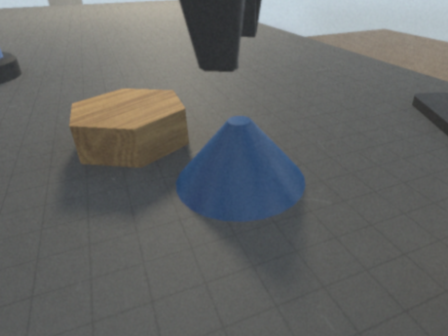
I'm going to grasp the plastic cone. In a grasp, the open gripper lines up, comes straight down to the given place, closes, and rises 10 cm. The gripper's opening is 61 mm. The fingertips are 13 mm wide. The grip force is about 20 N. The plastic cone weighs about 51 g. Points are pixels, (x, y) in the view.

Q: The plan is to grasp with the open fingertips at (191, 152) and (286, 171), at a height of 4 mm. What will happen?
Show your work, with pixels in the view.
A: Way in: a finger hits the plastic cone at (285, 162).
Answer: A finger hits the plastic cone on the way in.
